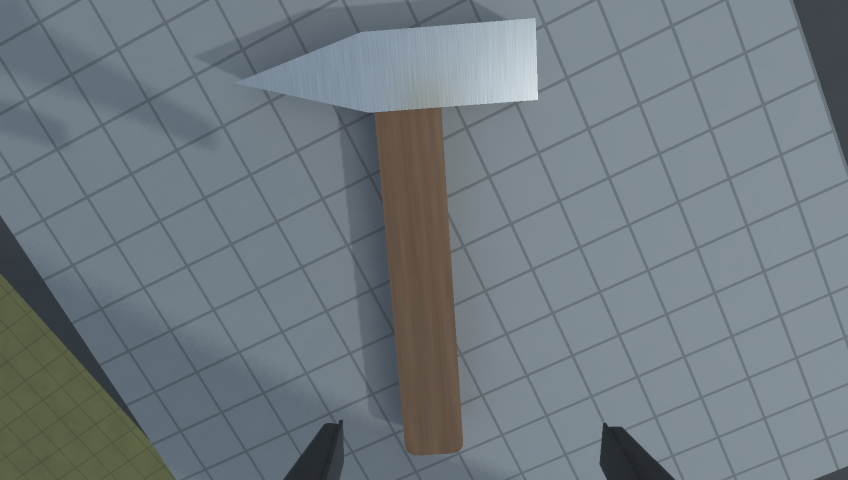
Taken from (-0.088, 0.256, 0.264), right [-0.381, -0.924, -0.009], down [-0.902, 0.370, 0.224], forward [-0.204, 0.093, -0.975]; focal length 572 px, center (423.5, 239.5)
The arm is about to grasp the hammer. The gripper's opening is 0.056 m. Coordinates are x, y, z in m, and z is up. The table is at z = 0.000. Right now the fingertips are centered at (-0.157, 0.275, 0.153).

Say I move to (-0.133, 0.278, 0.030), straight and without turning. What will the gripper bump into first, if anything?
Nothing
